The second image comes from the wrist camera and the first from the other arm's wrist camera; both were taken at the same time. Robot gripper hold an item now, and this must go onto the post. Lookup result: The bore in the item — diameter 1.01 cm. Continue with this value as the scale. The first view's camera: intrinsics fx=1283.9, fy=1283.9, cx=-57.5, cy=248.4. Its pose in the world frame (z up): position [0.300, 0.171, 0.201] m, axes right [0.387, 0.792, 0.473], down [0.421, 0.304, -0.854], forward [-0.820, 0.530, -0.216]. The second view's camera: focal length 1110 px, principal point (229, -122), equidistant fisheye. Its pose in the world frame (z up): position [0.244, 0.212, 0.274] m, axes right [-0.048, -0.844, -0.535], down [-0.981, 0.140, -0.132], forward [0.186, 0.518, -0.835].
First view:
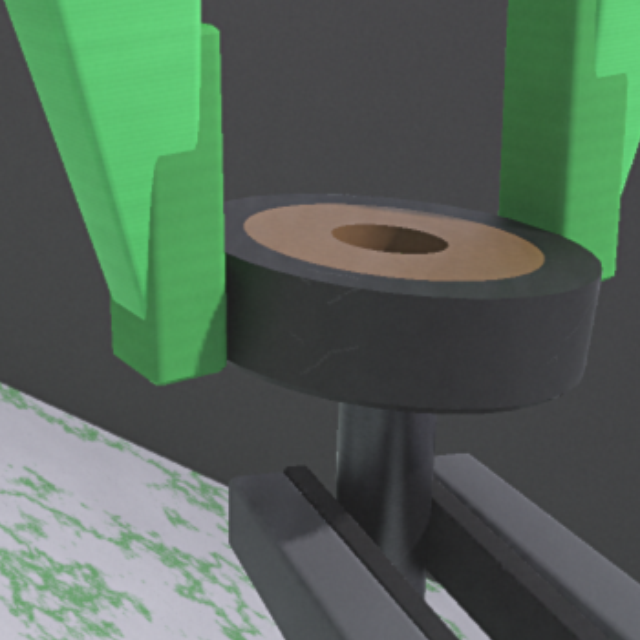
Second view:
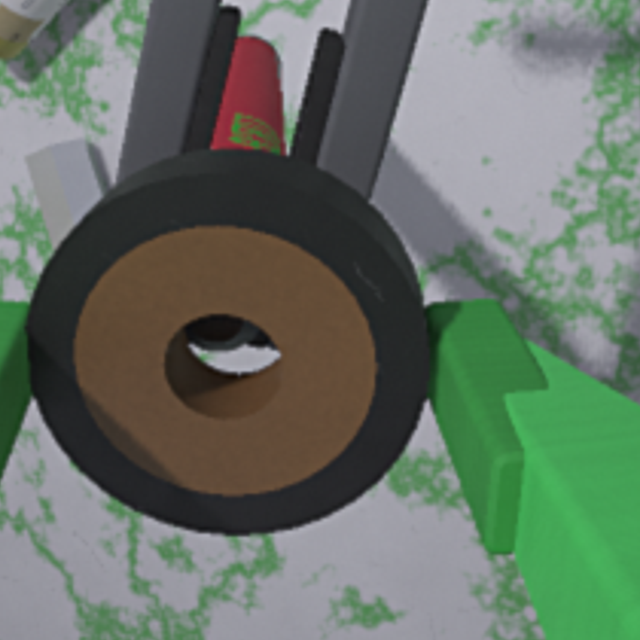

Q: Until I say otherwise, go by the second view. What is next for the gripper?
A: Tilt the item's tail end 5° right, pivoting on its leading end. Move the item 1.9 mm left. Then slide it straight on.
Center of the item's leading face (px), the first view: (375, 343)
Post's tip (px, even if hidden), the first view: (390, 357)
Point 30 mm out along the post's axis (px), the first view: (407, 34)
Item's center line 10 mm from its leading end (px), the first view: (389, 238)
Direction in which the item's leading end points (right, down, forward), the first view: [-0.03, 0.96, 0.27]
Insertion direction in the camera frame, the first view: [0.05, 0.95, 0.29]
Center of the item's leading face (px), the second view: (236, 324)
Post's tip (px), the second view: (216, 318)
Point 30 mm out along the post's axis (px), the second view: (196, 478)
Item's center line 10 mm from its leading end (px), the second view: (222, 367)
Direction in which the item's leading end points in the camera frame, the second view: [0.12, 0.01, 0.99]
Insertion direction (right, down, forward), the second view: [0.04, 0.00, 1.00]
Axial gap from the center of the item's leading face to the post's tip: 1.9 mm
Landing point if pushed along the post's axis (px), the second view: (237, 316)
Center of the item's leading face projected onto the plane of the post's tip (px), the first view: (374, 362)
